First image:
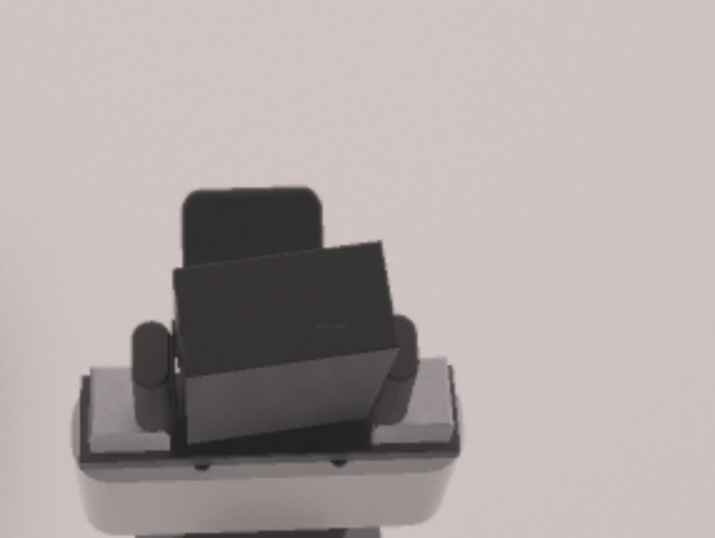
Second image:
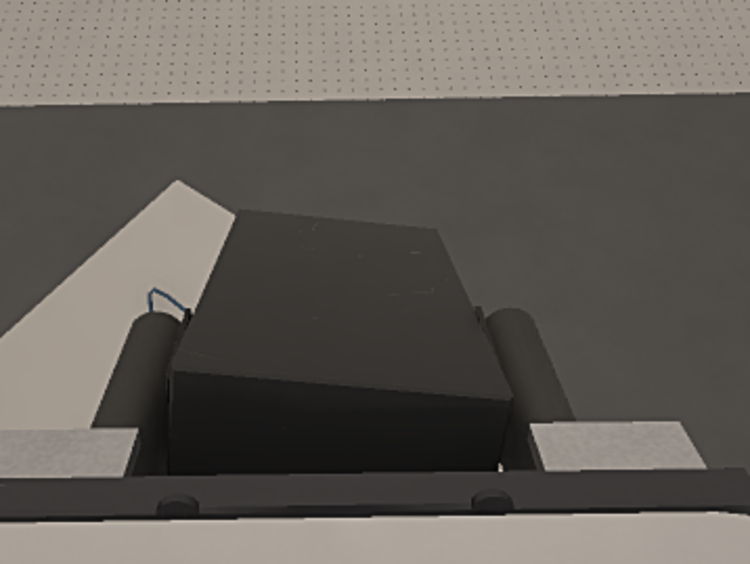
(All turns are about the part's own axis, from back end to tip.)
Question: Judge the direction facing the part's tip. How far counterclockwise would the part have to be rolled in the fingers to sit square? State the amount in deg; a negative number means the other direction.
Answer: -6.4

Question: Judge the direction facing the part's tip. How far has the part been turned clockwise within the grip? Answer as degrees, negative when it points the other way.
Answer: -6.4

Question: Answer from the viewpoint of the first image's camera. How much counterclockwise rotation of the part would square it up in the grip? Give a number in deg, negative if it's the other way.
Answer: -6.4

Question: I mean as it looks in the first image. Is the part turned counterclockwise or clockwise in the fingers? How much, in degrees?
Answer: 6.4° counterclockwise
